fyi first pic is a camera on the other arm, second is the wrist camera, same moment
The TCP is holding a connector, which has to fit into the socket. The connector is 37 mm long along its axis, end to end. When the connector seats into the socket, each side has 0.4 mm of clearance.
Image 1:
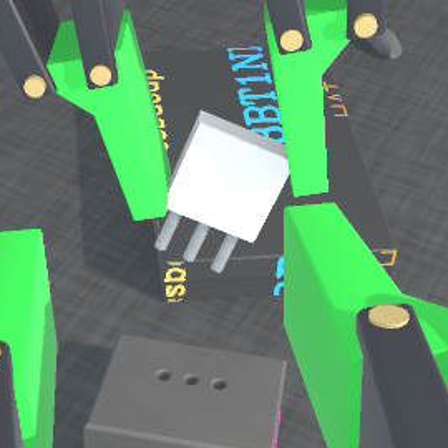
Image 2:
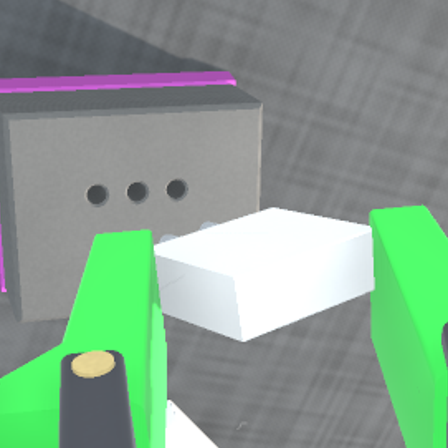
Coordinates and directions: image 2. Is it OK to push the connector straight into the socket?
Not yet. Swing the connector's tail end 18° left and 7° toward the bottom of the picture, pivoting on its tip. Turn it 7° clockwise, as seen from its tail end. Shift the connector 4 mm right and 3 mm toward the bottom of the picture. Then push it straight in.
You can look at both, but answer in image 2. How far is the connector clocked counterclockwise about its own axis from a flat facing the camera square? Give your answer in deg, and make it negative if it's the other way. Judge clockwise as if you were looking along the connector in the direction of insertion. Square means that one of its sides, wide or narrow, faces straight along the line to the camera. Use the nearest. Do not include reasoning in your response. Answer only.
+28
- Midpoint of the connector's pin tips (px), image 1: (188, 258)
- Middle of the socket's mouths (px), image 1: (191, 379)
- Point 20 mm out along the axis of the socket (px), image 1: (196, 323)
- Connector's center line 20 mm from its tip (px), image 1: (219, 194)
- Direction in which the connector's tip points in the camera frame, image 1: [-0.37, 0.77, 0.52]
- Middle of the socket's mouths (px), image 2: (137, 192)
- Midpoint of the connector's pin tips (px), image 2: (167, 243)
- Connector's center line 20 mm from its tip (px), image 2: (239, 263)
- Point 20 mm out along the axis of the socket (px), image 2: (162, 222)
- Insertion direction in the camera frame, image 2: [-0.32, -0.39, 0.86]
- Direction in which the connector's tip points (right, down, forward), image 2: [-0.60, -0.22, 0.77]
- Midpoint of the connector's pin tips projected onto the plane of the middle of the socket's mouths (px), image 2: (116, 181)
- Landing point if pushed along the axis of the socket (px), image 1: (178, 371)
